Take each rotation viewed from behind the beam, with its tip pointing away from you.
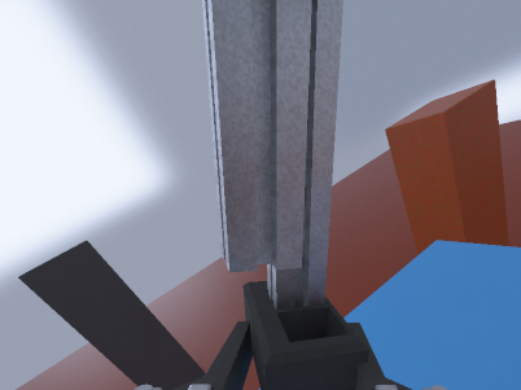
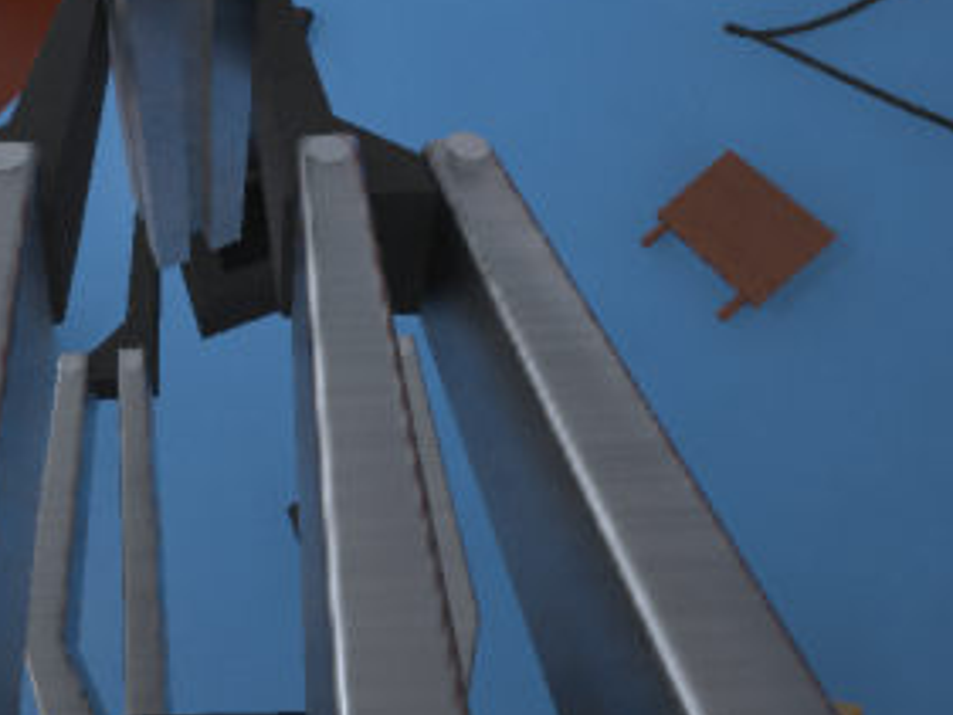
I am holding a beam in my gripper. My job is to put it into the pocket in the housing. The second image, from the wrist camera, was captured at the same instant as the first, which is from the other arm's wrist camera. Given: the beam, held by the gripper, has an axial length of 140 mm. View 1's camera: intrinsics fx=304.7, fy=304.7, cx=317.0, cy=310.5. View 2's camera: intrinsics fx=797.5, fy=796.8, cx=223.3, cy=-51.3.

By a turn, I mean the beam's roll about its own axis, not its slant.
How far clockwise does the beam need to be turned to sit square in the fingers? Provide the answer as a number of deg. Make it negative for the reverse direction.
+20.9
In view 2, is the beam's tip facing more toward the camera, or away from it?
Away
